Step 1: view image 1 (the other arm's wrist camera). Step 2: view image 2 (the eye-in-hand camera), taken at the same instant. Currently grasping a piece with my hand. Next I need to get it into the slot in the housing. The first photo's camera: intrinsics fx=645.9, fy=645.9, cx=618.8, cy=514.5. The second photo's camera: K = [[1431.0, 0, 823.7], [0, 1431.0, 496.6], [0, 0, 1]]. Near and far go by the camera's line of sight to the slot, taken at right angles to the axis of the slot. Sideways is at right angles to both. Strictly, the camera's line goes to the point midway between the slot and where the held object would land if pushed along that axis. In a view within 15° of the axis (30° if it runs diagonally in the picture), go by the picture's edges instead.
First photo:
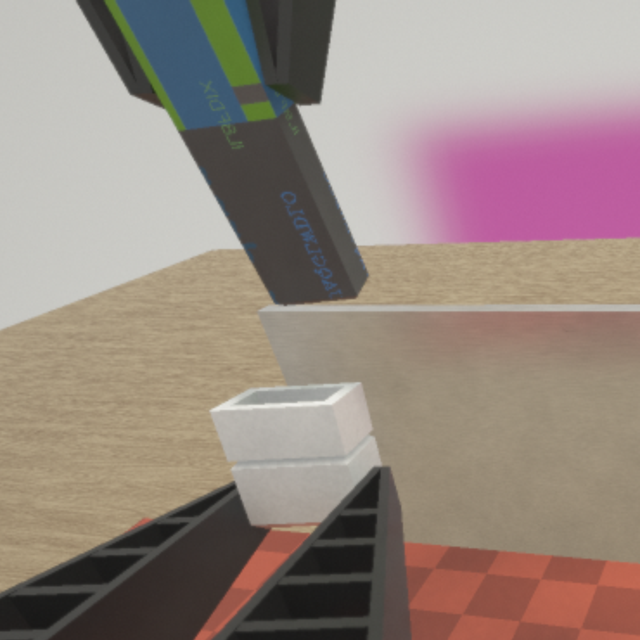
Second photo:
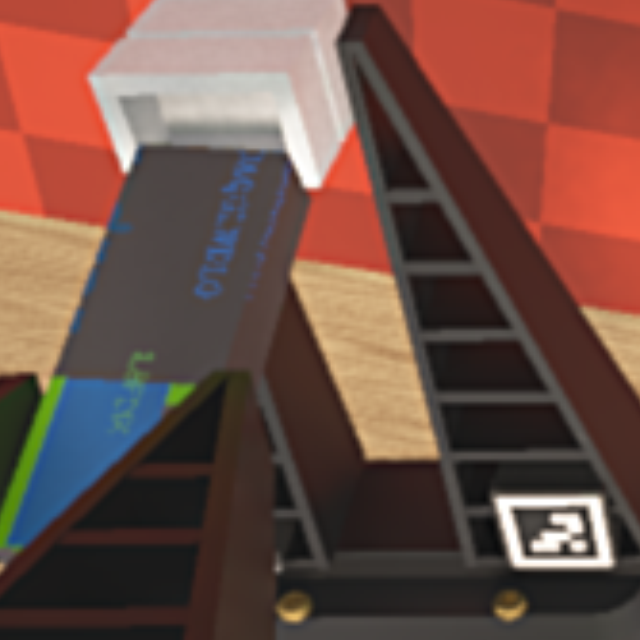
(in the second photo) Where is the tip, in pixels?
[229, 164]

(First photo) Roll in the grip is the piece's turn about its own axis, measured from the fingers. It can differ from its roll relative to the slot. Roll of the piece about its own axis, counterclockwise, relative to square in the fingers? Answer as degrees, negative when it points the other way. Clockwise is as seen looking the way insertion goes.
-1.9

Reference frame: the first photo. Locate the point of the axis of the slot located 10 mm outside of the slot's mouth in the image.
[272, 340]

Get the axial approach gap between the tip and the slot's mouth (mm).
16 mm

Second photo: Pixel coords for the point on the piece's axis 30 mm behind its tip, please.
[144, 422]

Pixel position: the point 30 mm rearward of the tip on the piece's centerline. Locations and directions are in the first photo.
[229, 99]

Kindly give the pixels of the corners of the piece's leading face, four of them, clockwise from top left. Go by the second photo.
[153, 143], [285, 150], [302, 185], [174, 178]

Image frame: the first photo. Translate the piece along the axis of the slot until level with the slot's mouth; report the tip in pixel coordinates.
[348, 385]

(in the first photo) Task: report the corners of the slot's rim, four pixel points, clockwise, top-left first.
[229, 406], [256, 391], [345, 386], [324, 401]

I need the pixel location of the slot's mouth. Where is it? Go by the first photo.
[289, 395]

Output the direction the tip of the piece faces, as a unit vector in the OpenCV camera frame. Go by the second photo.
[0.06, -0.88, 0.47]

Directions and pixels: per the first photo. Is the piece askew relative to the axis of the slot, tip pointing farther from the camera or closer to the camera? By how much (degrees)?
Farther, 16.6 degrees

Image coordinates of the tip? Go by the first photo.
[325, 294]

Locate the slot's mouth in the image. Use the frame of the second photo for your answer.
[207, 132]

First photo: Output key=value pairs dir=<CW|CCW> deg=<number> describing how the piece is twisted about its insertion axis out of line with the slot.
dir=CW deg=2.5

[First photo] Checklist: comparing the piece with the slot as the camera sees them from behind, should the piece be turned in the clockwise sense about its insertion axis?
No

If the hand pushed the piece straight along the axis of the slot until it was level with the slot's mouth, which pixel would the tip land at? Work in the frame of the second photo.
[276, 90]

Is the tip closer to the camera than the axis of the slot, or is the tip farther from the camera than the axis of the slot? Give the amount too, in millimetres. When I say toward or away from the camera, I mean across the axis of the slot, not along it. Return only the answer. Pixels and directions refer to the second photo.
Closer, 10 mm

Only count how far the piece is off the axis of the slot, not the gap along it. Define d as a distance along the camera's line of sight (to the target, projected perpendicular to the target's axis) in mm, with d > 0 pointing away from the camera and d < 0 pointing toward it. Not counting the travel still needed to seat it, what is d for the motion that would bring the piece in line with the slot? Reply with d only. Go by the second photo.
10
